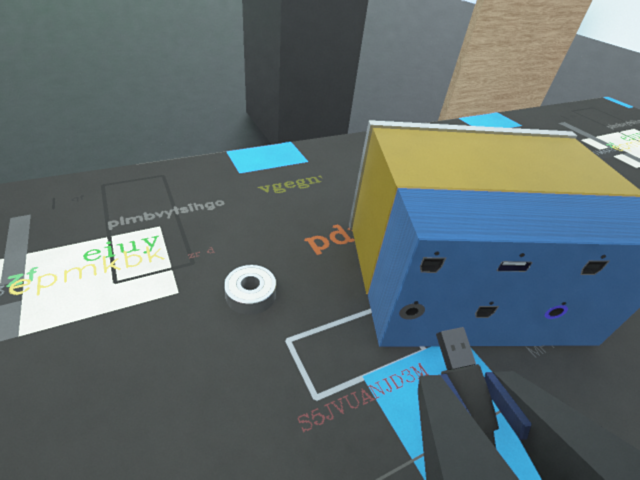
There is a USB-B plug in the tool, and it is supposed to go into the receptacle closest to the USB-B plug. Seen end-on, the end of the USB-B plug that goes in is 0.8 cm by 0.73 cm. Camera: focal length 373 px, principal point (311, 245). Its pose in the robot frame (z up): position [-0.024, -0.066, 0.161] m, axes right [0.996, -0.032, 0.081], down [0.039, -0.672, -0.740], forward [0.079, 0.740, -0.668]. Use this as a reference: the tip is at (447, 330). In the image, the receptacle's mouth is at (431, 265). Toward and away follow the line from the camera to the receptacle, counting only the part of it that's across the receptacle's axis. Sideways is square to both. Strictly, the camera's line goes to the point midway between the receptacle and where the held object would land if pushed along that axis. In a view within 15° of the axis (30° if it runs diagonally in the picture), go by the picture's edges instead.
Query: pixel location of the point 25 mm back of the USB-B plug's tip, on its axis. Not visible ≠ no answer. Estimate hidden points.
(473, 410)
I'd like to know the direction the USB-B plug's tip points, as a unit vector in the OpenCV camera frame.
[-0.19, -0.92, 0.34]
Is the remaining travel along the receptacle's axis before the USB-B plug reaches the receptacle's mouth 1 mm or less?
no
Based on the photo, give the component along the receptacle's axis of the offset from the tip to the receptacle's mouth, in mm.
30.9 mm
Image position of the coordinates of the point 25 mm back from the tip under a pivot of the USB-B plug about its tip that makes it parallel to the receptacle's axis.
(476, 404)
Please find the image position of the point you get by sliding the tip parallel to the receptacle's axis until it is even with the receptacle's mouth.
(422, 265)
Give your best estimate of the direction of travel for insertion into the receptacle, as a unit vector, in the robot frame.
[-0.03, 1.00, 0.00]
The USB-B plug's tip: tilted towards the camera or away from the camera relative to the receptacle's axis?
towards
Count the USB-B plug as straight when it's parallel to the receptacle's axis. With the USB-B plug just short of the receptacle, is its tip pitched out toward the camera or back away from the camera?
Out toward the camera
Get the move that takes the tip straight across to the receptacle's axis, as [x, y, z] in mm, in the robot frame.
[3.9, 0.1, 0.1]
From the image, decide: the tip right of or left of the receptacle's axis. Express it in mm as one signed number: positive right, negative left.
-3.4
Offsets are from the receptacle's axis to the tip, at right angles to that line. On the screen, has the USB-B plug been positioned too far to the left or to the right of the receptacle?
It has been positioned too far to the left.
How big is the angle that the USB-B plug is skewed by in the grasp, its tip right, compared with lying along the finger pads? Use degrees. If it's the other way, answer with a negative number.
-9
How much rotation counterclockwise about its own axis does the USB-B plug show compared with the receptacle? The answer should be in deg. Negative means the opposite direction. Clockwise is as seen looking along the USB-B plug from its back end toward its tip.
+3
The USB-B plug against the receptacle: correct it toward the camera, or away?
away
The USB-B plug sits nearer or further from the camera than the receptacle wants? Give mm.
Nearer, 1.9 mm.
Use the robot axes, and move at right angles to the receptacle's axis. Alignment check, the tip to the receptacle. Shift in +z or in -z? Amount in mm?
+z, 0.1 mm
